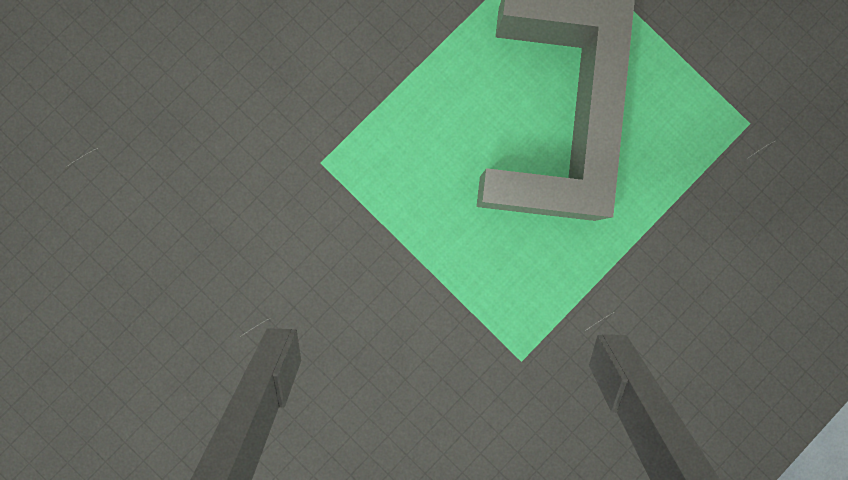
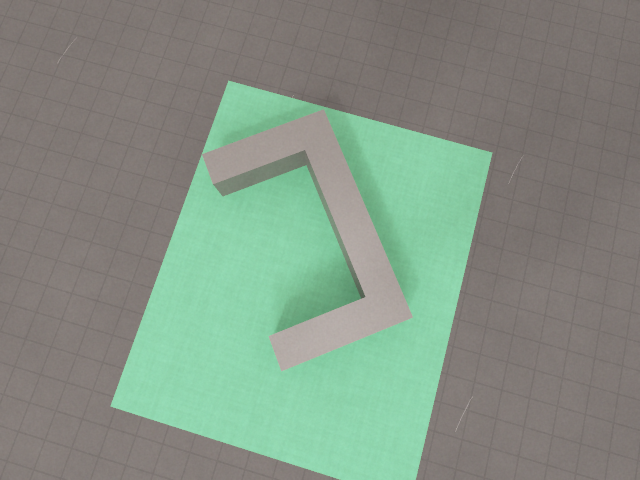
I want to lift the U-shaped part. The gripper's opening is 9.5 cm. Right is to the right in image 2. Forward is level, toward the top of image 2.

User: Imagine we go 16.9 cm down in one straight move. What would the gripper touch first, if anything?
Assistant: Nothing
